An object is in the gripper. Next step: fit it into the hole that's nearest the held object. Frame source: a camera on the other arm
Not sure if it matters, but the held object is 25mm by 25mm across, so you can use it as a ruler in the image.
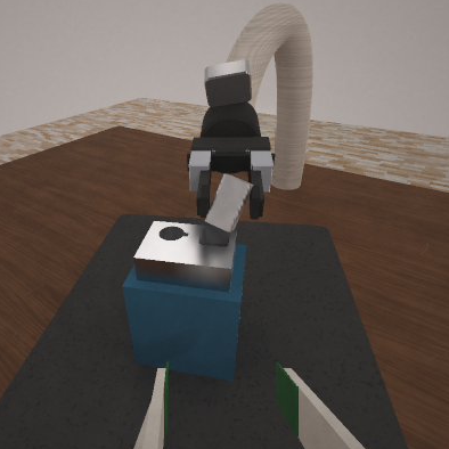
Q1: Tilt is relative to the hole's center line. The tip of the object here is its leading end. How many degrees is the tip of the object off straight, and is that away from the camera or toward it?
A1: 20°, toward the camera
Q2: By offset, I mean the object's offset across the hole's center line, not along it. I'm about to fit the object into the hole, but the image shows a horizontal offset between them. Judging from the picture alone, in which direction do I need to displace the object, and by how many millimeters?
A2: Left, 4 mm.
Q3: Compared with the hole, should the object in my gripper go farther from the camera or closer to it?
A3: It should go closer to the camera.
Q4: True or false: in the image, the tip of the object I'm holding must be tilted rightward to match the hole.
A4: True
